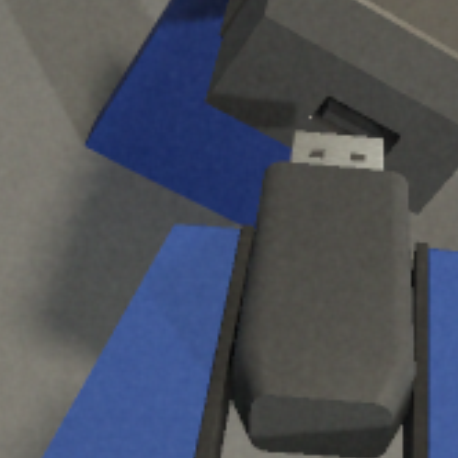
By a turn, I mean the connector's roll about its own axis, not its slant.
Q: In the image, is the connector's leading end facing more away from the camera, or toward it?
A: Away
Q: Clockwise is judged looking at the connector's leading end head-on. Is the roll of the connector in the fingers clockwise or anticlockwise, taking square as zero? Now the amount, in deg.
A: 0°
